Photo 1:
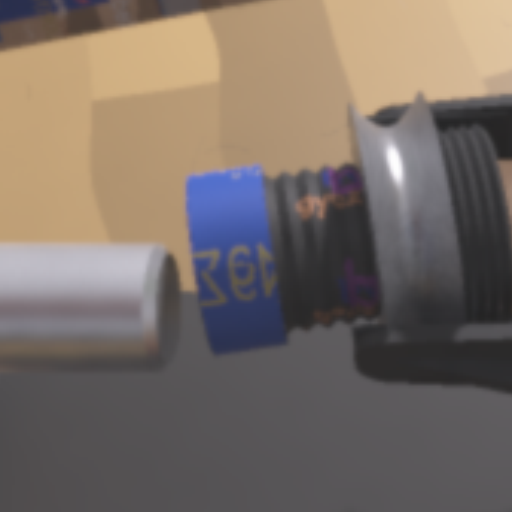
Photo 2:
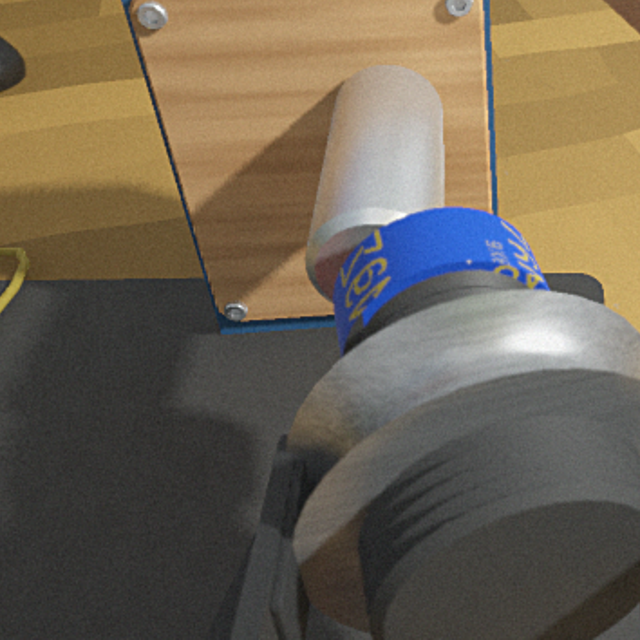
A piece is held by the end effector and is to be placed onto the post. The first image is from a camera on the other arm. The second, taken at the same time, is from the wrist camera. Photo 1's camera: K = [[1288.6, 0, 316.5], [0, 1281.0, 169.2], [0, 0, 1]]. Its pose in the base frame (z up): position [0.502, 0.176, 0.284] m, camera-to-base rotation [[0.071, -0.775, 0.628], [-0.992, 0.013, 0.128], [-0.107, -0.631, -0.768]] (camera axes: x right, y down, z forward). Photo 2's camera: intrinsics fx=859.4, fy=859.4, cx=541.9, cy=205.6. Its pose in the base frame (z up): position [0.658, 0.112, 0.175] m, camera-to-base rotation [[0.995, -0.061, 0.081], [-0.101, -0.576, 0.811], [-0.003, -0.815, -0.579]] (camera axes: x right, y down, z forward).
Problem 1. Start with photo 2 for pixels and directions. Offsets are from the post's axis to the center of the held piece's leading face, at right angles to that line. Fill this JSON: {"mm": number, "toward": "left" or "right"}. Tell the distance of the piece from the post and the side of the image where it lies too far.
{"mm": 11, "toward": "right"}
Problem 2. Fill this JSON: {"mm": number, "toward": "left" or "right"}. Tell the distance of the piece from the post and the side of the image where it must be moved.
{"mm": 11, "toward": "left"}
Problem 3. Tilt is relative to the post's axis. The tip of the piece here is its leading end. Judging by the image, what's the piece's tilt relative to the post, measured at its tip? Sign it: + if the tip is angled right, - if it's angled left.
-11°
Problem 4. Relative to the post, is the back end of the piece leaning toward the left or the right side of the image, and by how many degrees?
Toward the right side, 11 degrees
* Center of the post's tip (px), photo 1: (169, 308)
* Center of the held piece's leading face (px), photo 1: (201, 265)
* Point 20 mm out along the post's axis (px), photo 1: (268, 308)
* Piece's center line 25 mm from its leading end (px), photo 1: (321, 247)
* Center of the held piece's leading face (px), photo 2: (436, 289)
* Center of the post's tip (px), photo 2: (375, 271)
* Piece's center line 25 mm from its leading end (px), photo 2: (467, 389)
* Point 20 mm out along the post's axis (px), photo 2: (368, 347)
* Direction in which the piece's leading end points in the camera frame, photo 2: [-0.29, -0.57, 0.77]
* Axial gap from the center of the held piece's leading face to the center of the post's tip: 5 mm
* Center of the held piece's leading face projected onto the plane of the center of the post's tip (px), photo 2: (436, 272)
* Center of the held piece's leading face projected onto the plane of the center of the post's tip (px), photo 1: (178, 265)
